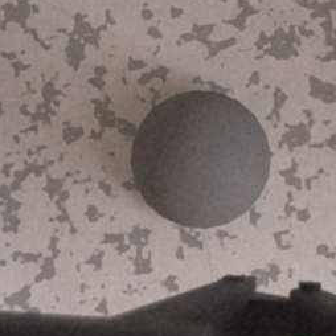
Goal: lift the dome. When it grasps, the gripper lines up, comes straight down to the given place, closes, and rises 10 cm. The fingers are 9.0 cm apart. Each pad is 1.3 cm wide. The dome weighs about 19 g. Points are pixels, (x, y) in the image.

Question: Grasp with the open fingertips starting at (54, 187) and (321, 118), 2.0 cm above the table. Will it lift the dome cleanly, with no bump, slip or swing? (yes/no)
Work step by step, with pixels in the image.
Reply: Way in: clear.
The fingers overlap it by 0.5 cm from their tips.
They meet a corner or a slope.
That's too steep for friction to hold.
Answer: no
